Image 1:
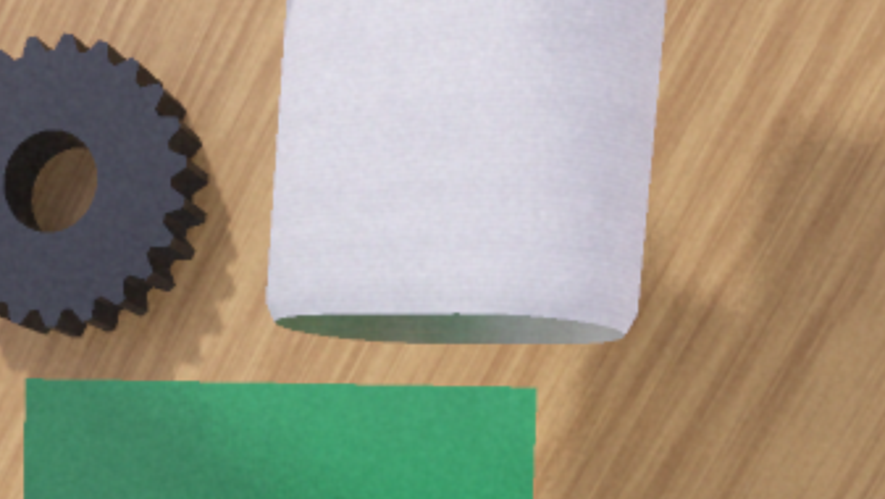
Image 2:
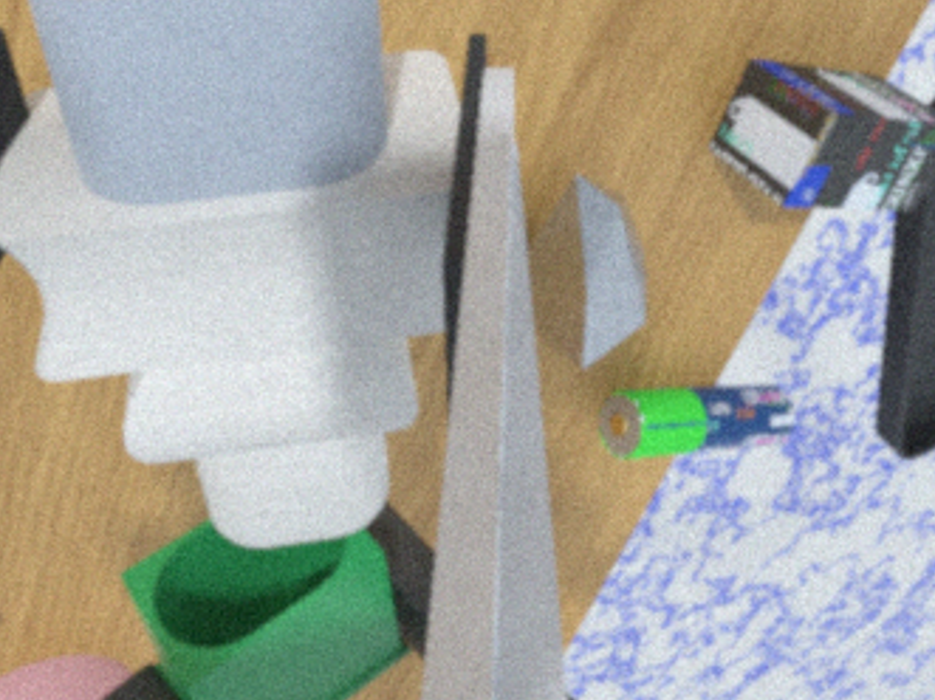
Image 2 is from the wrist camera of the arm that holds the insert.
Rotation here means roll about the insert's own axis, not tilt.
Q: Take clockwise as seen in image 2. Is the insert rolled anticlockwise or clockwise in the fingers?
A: Anticlockwise
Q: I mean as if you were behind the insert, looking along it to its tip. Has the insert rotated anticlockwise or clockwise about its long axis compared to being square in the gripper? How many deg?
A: Anticlockwise, 13°
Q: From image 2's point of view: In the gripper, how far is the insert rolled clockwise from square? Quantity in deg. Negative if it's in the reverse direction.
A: -13
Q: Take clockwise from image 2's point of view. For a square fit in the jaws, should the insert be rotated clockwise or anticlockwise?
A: Clockwise
